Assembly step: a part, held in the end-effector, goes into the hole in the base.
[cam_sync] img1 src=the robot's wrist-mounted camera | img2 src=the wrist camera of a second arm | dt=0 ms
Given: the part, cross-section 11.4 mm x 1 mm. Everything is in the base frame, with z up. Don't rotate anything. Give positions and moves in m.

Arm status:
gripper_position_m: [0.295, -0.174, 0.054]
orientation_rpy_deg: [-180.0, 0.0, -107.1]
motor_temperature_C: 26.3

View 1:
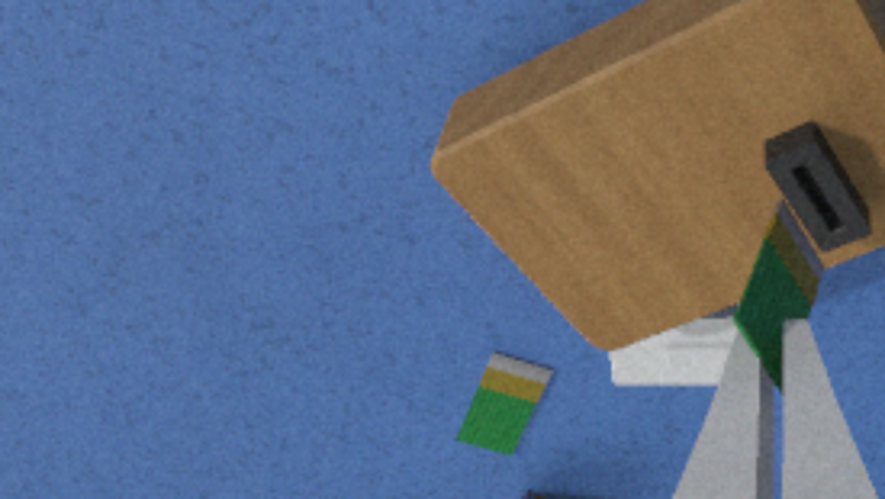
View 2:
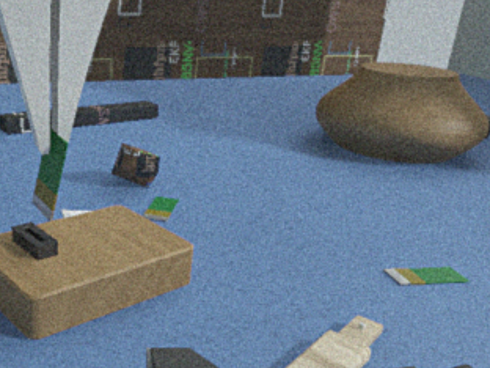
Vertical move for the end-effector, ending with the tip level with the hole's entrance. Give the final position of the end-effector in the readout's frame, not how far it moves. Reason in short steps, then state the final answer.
Now at [0.295, -0.174, 0.054]
Move by [0.000, 0.000, -0.008]
x: 0.295 + 0.000 = 0.295
y: -0.174 + 0.000 = -0.174
z: 0.054 - 0.008 = 0.046
Final answer: [0.295, -0.174, 0.046]
